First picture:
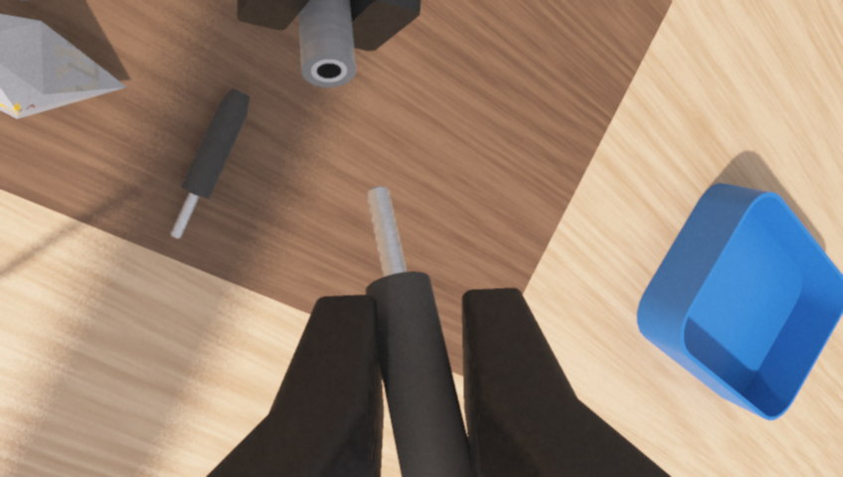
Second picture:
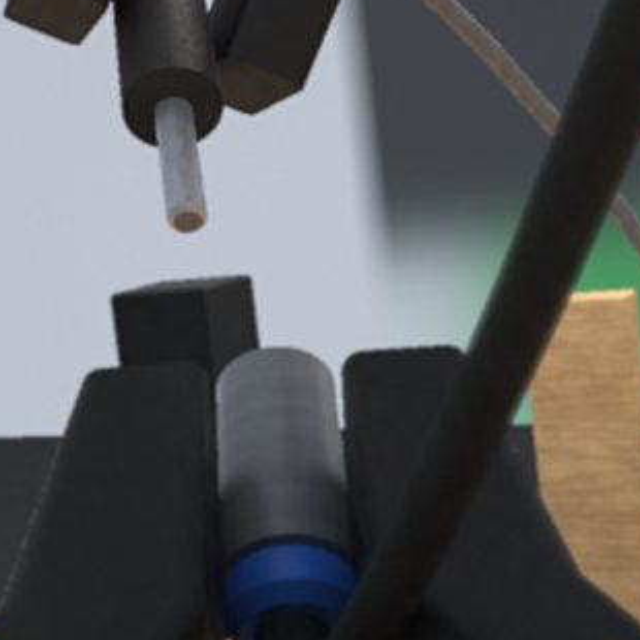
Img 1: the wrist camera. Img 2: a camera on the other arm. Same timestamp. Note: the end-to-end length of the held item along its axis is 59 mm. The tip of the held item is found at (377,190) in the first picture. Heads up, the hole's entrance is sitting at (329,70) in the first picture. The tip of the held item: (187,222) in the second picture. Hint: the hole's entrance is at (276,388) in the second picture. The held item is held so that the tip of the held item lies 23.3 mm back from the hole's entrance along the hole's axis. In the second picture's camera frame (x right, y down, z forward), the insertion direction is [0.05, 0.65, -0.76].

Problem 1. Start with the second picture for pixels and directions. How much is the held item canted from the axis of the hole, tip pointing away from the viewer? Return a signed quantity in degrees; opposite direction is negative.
3
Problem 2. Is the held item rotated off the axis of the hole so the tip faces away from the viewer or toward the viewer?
away
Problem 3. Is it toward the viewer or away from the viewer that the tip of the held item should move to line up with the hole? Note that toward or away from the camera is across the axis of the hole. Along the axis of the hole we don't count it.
toward
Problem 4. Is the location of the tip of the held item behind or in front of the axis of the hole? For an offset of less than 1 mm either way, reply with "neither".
neither
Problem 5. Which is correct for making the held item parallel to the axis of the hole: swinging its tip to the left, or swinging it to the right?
left
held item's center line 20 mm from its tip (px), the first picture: (400,296)
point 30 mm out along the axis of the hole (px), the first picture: (340,219)
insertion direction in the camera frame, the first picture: [-0.12, -0.91, 0.39]
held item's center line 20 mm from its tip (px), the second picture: (171,97)
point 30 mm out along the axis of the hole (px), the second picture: (261,171)
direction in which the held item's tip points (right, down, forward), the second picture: [0.13, 0.68, -0.72]
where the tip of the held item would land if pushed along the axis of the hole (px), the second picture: (187,398)
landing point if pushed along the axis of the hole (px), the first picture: (365,80)
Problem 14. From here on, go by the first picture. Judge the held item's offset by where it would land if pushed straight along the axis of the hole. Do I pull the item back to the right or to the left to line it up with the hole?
left
